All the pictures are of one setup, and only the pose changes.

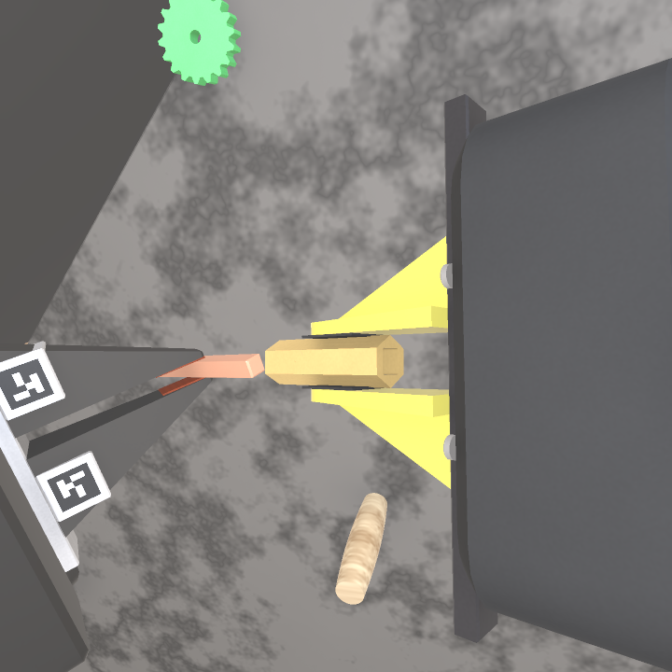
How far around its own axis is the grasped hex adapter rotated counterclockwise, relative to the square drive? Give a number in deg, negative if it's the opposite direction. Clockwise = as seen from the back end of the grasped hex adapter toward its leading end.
-24
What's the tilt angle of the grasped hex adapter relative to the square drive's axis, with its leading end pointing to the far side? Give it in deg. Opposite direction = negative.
0
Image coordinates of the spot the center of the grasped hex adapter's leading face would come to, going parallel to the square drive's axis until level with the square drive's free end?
[248, 362]

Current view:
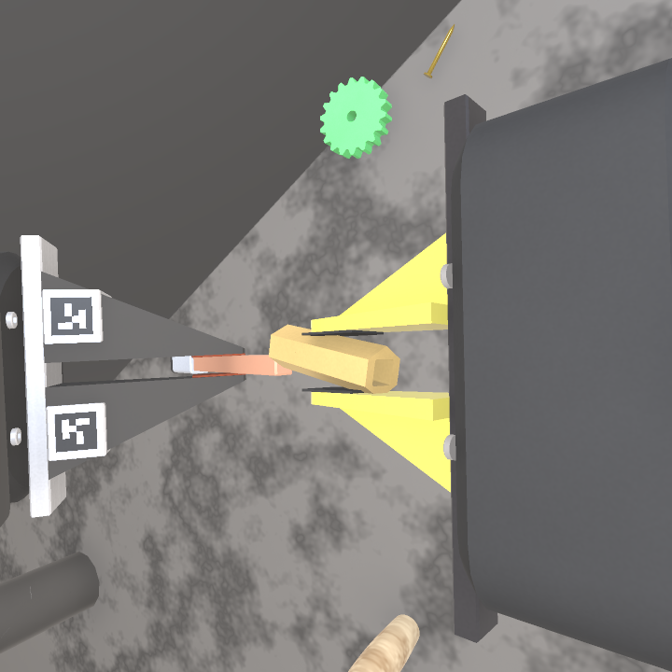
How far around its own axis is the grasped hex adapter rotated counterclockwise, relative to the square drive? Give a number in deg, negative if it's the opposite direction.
-3
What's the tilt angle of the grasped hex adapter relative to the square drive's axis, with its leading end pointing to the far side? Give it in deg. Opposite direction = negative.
-6
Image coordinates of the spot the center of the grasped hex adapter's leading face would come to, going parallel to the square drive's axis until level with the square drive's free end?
[282, 345]

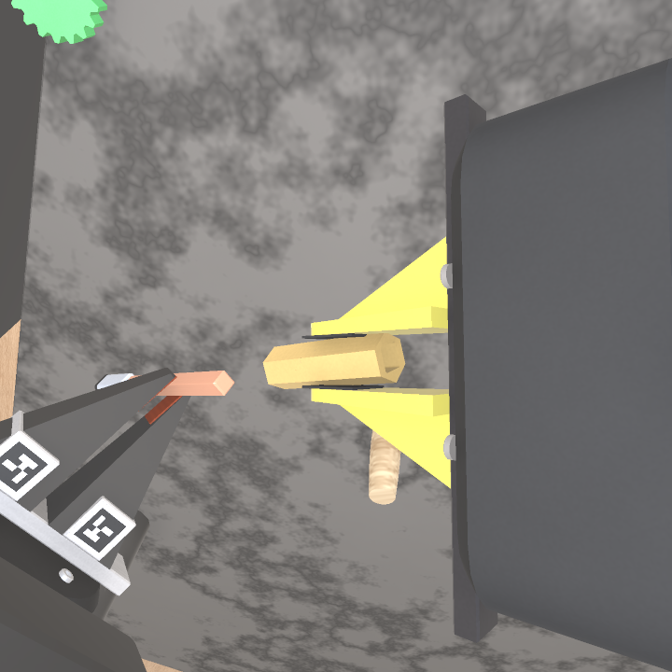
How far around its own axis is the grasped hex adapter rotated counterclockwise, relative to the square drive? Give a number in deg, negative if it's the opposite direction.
-30
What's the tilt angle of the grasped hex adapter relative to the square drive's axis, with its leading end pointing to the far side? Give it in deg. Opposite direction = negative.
-2
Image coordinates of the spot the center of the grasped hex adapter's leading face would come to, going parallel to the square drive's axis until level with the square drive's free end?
[229, 371]

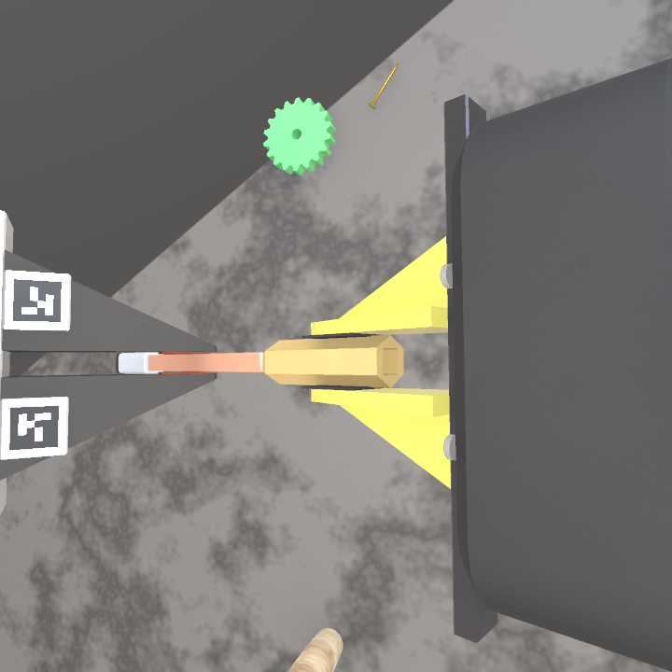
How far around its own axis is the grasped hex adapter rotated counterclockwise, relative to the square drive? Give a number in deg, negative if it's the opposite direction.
0
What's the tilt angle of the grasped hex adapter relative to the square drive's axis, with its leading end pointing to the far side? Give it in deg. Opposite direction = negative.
0
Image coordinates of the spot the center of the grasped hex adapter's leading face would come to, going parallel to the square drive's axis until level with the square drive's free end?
[269, 362]

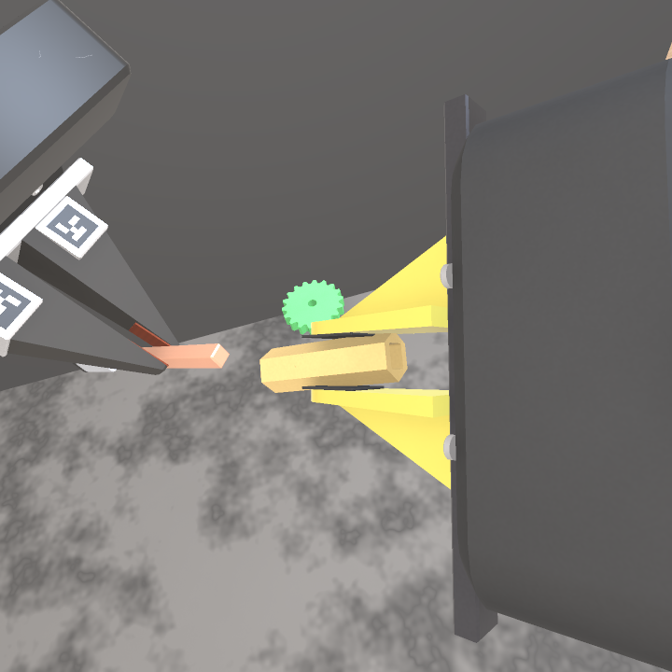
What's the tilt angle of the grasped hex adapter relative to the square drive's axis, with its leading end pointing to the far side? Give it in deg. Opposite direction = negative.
-3
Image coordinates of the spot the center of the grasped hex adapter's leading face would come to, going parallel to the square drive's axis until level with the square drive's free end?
[210, 370]

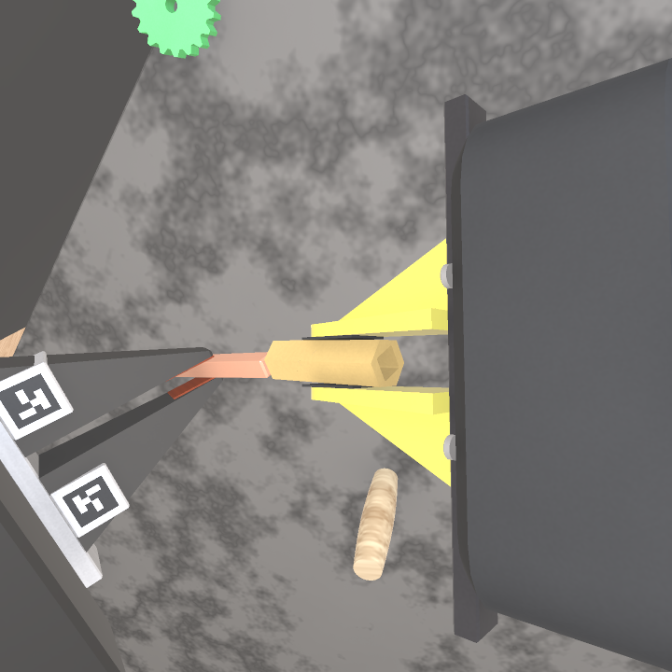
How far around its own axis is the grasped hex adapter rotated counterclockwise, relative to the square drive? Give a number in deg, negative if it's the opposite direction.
+2
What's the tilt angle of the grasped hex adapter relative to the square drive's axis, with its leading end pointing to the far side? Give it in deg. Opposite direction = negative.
+4
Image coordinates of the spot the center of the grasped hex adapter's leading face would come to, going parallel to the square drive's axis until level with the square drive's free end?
[268, 359]

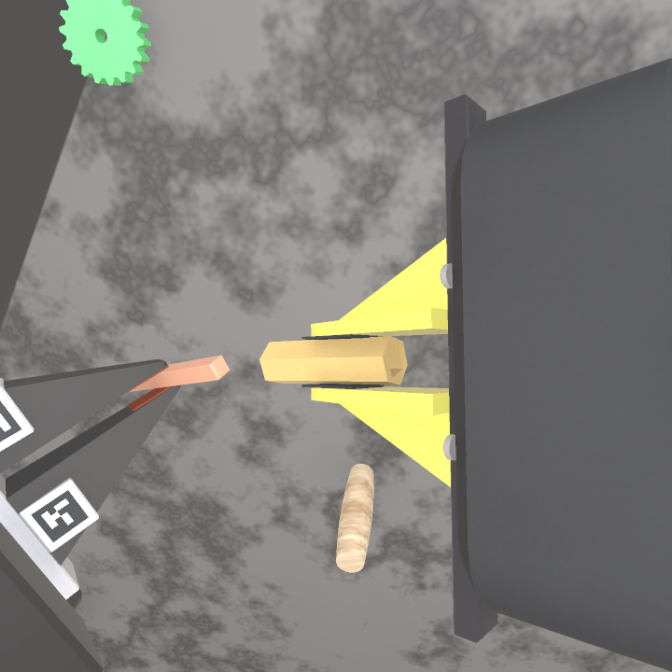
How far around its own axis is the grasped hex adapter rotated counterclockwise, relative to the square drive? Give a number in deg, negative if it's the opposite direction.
-11
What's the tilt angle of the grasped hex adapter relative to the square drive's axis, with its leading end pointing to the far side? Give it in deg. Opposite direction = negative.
-2
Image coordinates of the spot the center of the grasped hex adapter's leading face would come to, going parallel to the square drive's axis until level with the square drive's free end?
[220, 370]

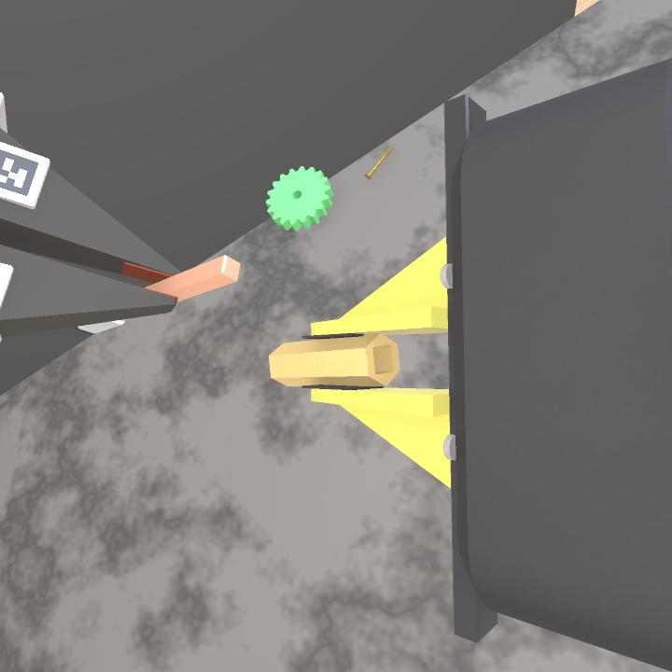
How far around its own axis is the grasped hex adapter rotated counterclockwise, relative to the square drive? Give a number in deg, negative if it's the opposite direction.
+22
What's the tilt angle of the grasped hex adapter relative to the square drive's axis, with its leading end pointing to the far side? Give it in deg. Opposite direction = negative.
+10
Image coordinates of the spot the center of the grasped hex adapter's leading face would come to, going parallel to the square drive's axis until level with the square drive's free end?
[275, 366]
